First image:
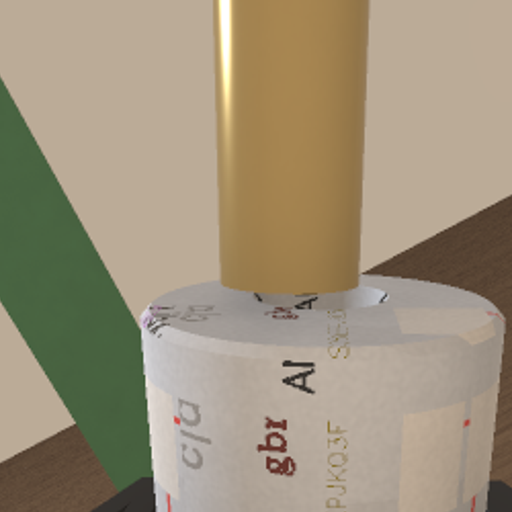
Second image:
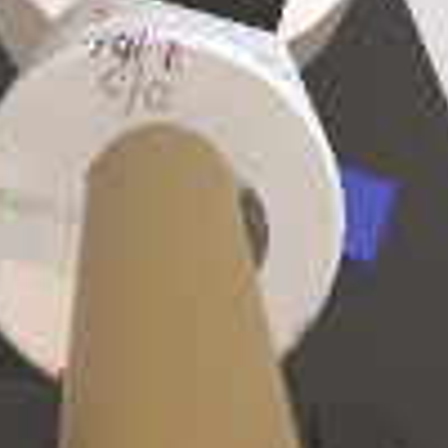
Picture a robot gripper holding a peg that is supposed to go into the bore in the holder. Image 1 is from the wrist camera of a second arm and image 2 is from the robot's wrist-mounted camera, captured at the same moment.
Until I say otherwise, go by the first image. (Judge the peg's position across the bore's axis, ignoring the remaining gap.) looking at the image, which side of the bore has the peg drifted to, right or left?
left
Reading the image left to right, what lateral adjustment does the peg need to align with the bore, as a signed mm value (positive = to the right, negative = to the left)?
+4 mm
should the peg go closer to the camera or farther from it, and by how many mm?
farther from the camera, 5 mm
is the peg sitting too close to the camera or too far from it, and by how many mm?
too close to the camera, 5 mm
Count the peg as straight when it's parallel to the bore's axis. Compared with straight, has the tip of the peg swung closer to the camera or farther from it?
closer
